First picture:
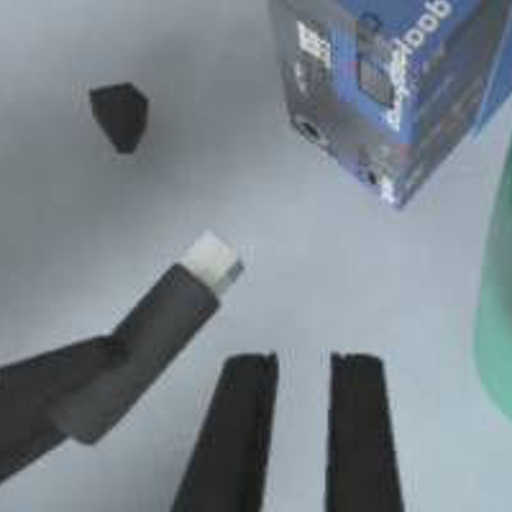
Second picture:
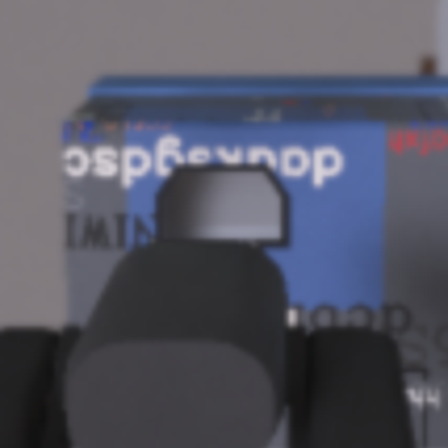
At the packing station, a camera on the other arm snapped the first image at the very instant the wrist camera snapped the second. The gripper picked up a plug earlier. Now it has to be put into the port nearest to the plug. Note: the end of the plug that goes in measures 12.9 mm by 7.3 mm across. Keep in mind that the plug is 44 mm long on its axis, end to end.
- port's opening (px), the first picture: (375, 84)
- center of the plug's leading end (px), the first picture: (229, 250)
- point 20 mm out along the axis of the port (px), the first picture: (310, 157)
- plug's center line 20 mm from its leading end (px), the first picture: (158, 329)
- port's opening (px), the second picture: (222, 205)
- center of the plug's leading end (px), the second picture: (202, 280)
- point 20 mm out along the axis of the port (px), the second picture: (214, 235)
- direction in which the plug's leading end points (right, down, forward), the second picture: [0.00, -0.17, 0.99]
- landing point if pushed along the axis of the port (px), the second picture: (221, 204)
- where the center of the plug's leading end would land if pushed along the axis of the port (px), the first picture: (376, 84)
